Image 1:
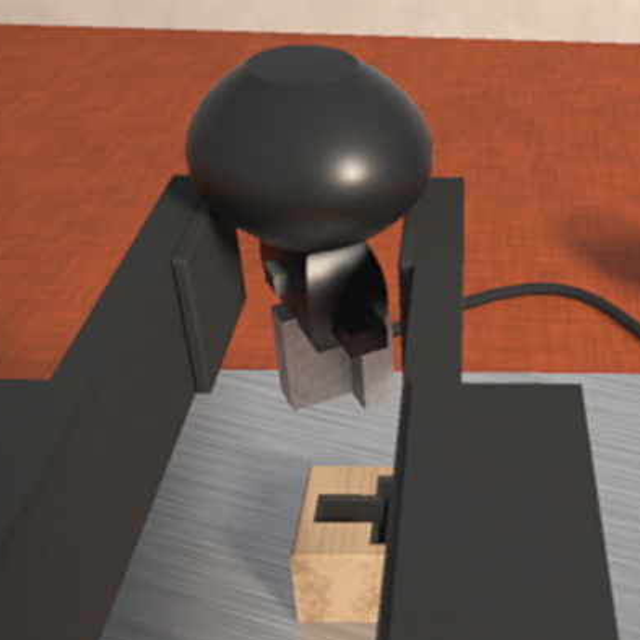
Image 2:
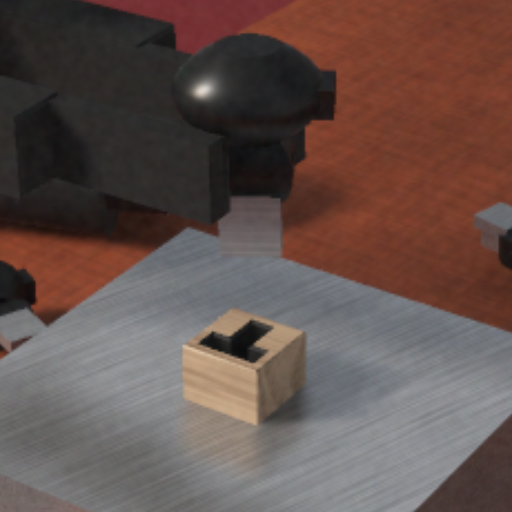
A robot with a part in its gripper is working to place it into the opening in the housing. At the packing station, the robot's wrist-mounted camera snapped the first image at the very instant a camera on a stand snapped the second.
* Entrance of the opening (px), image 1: (364, 508)
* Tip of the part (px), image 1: (332, 389)
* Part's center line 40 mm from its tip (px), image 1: (308, 128)
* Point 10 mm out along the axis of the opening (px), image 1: (361, 459)
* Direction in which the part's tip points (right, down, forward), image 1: [-0.01, 0.84, 0.55]
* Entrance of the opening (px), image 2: (244, 338)
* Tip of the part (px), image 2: (253, 243)
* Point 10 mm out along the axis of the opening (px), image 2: (243, 300)
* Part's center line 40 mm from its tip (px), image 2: (248, 79)
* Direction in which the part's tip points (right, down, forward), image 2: [0.02, 0.89, 0.46]
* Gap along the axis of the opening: 23 mm
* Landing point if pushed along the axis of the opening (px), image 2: (254, 331)
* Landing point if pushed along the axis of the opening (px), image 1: (342, 507)

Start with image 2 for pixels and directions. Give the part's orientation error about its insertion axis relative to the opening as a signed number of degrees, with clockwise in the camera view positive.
-29°

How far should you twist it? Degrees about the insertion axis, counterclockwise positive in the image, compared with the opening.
-29

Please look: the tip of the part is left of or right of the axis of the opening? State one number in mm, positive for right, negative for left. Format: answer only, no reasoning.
2

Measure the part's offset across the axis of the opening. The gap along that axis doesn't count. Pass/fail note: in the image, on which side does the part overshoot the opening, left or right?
Right

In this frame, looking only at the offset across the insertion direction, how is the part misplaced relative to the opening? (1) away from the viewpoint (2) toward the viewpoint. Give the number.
1

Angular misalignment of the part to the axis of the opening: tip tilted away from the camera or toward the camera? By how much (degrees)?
Toward, 1°

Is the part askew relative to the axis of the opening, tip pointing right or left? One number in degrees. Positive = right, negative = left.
1

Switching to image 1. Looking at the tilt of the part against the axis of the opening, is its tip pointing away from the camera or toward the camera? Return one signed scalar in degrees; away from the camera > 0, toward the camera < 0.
1
